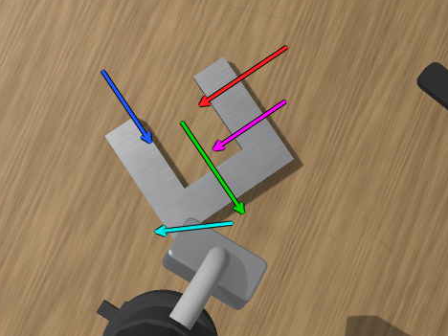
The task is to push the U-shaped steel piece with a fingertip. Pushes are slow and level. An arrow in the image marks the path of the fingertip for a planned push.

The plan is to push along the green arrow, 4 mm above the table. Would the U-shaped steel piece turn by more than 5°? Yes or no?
No
